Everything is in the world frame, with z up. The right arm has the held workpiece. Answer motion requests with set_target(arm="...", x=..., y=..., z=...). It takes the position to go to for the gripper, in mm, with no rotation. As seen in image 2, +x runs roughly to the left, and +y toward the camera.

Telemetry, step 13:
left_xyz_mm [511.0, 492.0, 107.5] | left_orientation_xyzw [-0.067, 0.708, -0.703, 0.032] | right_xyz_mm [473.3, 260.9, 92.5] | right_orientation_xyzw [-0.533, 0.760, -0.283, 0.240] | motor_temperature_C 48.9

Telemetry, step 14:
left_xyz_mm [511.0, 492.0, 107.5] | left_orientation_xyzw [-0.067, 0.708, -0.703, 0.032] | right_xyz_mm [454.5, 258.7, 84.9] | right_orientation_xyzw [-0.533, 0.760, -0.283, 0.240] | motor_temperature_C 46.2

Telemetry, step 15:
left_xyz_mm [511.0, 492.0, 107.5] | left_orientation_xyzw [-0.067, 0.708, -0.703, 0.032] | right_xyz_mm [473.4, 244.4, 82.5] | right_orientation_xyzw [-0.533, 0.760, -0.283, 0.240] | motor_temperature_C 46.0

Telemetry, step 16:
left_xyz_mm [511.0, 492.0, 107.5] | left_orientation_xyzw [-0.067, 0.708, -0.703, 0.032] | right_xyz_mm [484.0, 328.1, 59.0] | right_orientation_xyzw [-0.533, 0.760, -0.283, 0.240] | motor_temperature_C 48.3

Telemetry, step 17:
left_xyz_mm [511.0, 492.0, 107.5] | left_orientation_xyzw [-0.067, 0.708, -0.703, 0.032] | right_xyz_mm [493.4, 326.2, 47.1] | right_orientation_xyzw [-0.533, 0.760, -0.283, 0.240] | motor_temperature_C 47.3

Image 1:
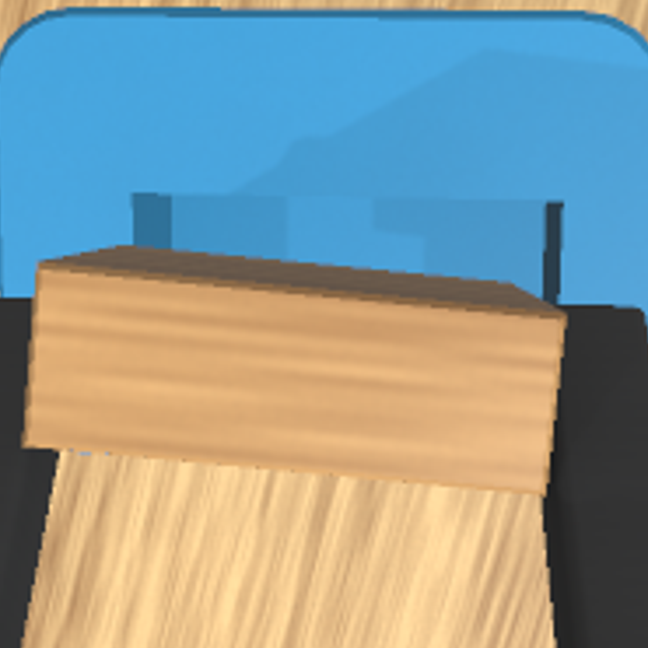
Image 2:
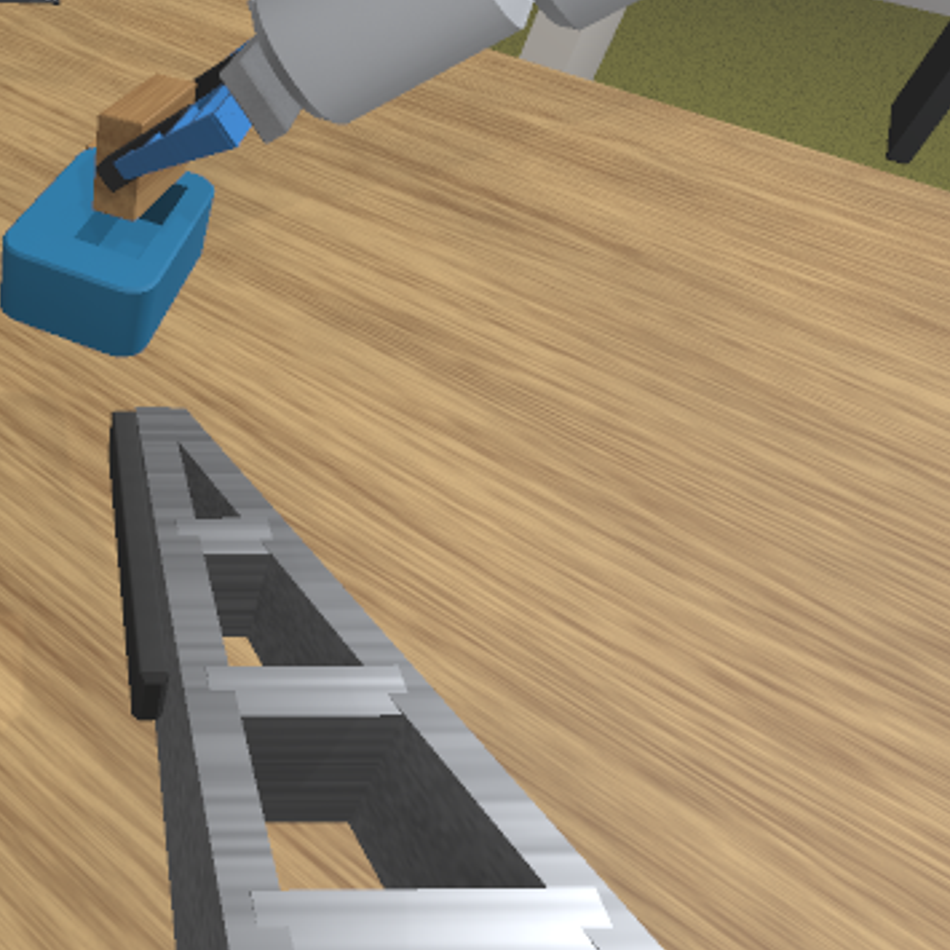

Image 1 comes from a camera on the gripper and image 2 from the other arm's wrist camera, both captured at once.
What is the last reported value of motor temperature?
47.3 C
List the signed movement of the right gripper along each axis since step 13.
[20.1, 65.3, -45.4]
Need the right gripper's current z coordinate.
47.1
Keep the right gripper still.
set_target(arm="right", x=493.4, y=326.2, z=47.1)
